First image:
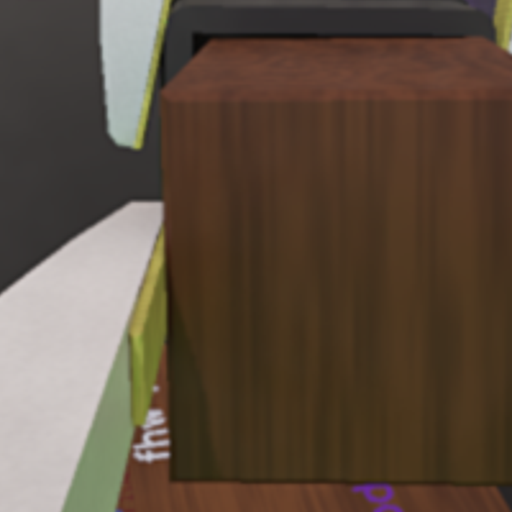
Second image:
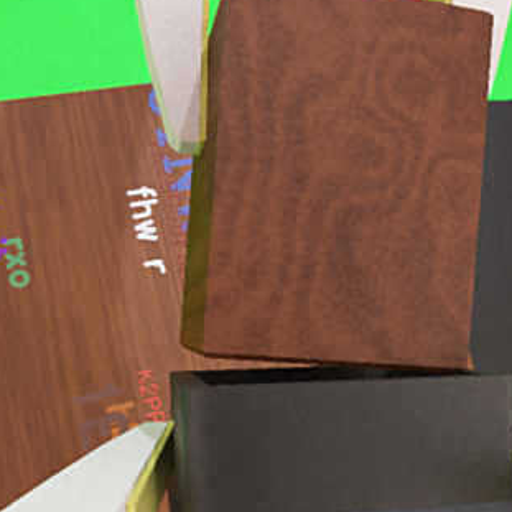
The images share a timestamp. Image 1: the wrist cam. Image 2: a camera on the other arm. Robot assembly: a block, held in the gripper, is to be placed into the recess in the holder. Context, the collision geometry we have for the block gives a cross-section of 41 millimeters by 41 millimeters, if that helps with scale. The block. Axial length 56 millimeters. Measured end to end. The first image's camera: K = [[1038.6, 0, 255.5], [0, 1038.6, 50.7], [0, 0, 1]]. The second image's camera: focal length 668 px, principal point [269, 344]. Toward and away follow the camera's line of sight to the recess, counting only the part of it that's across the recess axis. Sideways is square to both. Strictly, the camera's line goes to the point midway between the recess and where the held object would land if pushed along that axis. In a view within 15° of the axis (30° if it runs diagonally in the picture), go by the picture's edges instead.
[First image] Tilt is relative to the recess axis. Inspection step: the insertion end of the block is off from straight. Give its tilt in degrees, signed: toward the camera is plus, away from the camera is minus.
-4°
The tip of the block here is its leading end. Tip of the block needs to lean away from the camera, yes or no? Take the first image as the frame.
No
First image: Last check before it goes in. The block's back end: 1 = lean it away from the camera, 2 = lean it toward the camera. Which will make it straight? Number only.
1
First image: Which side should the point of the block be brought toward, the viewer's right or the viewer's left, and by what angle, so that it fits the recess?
The viewer's left, 4°
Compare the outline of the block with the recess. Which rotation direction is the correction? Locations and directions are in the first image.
Clockwise
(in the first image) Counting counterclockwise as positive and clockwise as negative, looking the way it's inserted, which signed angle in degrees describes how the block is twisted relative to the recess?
2°
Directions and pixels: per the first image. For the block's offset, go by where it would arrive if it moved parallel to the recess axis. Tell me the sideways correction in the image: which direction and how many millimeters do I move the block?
Left, 2.4 mm
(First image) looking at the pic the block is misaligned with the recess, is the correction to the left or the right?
to the left
